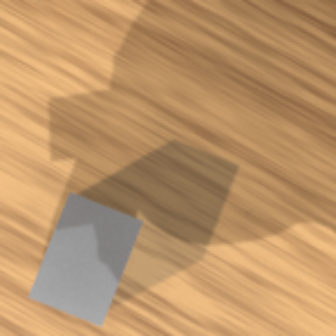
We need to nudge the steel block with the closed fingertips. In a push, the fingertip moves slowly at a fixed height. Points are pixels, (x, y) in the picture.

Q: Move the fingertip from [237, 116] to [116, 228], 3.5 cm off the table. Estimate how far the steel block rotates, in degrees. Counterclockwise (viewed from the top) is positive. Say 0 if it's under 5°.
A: 0
